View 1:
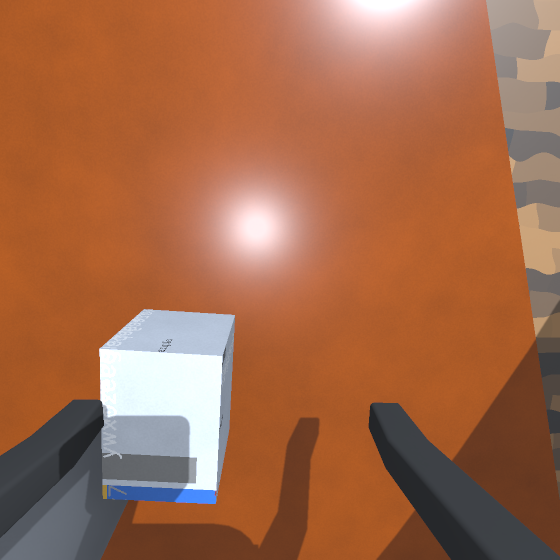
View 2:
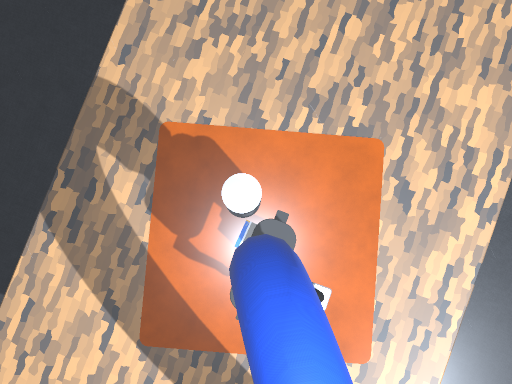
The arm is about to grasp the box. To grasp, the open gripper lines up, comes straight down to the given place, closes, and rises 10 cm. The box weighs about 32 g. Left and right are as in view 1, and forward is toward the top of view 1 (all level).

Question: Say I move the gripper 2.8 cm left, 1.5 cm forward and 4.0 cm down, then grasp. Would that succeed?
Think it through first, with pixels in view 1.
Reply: Open fingertips: (72, 330) and (282, 333)
Their height above the table: 2.3 cm
Way in: clear.
The fingers overlap it by 2.7 cm from their tips.
Width at the pads: 4.2 cm
Once gripped, the pads press on it head-on.
Weight: about 32 g
Center of mass: (176, 396), 2.9 cm horizontally from the middle of where it's gripped
The pads can hold that.
Answer: Yes.

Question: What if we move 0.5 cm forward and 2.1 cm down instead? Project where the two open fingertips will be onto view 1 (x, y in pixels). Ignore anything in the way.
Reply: (125, 370) and (356, 373)

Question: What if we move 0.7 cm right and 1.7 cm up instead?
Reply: (102, 445) and (407, 448)
